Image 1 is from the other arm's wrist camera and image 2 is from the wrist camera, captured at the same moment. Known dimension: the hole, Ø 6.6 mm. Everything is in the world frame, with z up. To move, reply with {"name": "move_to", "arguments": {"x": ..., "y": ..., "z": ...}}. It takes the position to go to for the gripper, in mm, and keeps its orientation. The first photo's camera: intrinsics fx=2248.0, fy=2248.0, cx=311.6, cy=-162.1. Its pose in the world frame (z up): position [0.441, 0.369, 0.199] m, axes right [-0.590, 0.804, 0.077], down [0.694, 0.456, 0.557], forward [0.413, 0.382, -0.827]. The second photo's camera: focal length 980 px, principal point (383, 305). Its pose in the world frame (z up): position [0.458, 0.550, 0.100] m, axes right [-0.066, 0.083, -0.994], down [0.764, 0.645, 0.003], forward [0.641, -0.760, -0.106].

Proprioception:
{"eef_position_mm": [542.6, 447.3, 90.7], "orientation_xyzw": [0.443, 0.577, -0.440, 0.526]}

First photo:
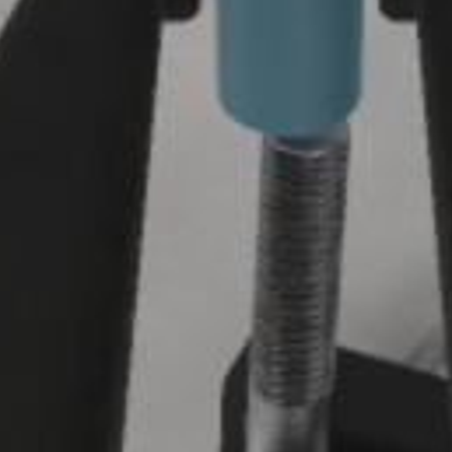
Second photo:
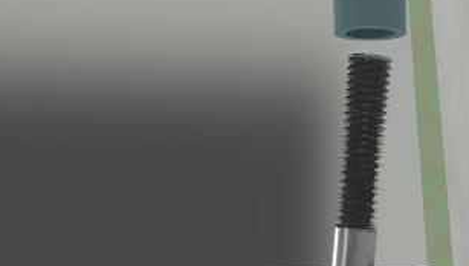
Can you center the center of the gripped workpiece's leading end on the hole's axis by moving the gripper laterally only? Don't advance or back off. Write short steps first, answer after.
Now at [542.6, 447.3, 90.7]
Move by [0.7, -0.9, -0.1]
x: 542.6 + 0.7 = 543.3
y: 447.3 - 0.9 = 446.4
z: 90.7 - 0.1 = 90.6
=> {"name": "move_to", "arguments": {"x": 543.3, "y": 446.4, "z": 90.6}}
